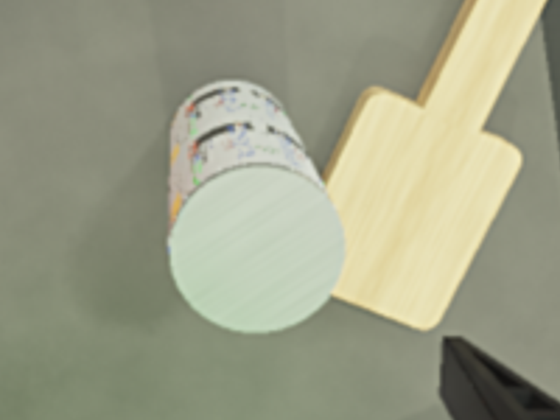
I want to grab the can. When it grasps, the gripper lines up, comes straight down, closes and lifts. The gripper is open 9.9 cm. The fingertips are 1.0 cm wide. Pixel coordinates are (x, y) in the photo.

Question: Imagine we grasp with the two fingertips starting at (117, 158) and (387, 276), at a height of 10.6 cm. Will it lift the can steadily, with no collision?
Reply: Yes
